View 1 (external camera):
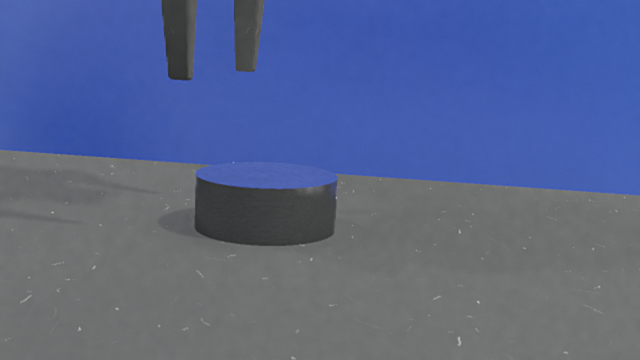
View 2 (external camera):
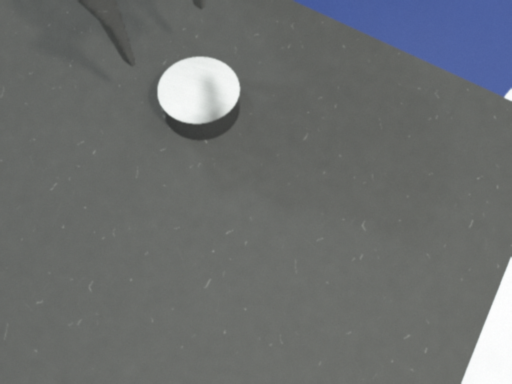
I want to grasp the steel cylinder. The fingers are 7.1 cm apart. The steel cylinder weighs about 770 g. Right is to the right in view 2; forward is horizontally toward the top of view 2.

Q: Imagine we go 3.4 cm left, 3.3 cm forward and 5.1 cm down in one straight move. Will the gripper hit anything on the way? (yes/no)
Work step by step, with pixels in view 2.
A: Path of the gripper's tip: [165, 33] to [139, 45]
Height above the table: 7.3 cm to 2.1 cm
Nothing is in the way.
Answer: no
